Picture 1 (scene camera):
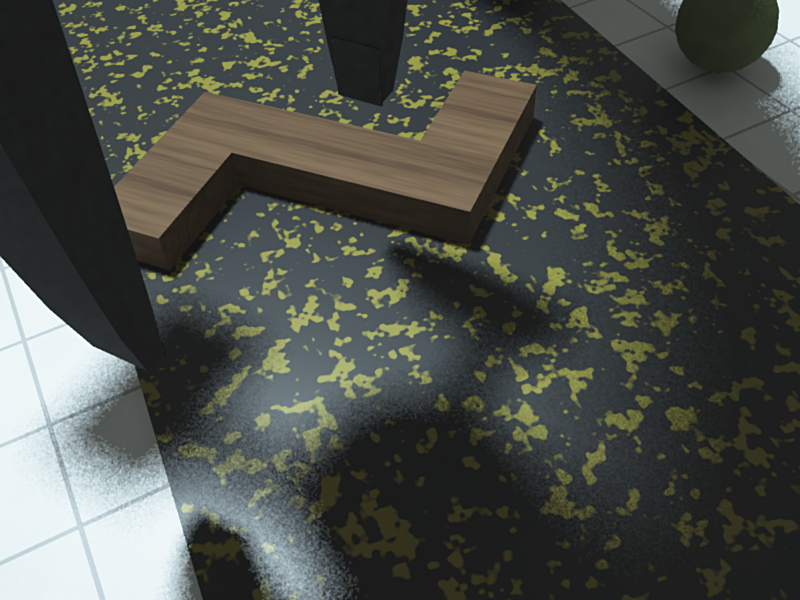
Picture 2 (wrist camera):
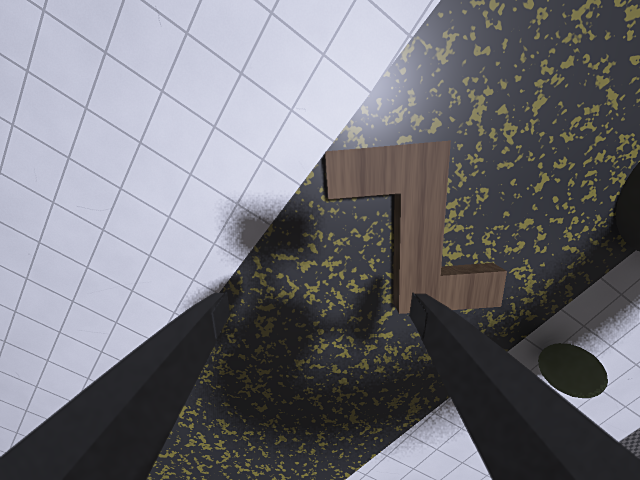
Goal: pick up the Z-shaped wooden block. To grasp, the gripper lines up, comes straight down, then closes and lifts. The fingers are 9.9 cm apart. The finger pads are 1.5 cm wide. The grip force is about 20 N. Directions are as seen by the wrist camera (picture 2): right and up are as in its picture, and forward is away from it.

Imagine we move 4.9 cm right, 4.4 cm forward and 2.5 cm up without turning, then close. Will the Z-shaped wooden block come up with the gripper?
Yes
